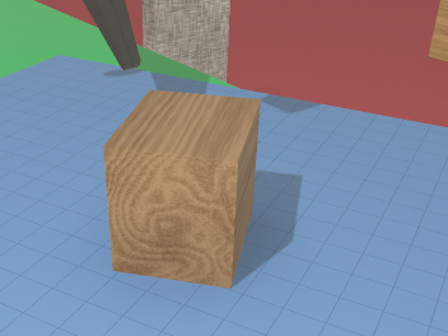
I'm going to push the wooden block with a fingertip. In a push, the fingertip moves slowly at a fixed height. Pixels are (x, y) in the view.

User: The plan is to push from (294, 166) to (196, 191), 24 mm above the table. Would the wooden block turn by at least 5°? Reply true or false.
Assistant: true
